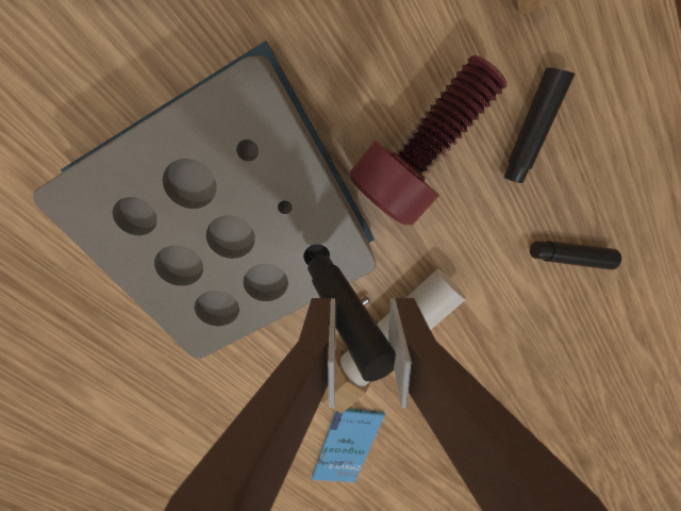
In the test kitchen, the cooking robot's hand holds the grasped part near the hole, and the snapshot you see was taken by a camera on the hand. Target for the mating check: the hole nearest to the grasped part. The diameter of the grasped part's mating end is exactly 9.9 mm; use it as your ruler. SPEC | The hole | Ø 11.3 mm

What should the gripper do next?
Swing the grasped part's rear end 17 degrees to the left and 13 degrees nearer to the camera, pivoting on its tip. Shift the grasped part 0.0005 m to the left and 0.0029 m further from the camera. Then slide it straight in.
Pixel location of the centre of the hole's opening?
(316, 256)
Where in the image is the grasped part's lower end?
(319, 264)
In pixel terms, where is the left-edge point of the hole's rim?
(303, 257)
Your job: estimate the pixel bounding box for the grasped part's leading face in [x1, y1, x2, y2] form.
[307, 254, 330, 273]
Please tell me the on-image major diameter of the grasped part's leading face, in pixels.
24 px
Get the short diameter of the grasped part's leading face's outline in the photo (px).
17 px
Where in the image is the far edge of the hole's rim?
(318, 267)
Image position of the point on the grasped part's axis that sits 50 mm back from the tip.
(380, 366)
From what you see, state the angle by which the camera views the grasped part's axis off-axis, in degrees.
45 degrees
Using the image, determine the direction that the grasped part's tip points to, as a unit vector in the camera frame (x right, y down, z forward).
[-0.40, -0.59, 0.70]
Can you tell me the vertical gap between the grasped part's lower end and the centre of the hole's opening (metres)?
0.0125 m
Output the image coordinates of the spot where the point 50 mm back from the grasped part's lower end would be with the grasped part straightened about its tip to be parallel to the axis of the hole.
(329, 353)
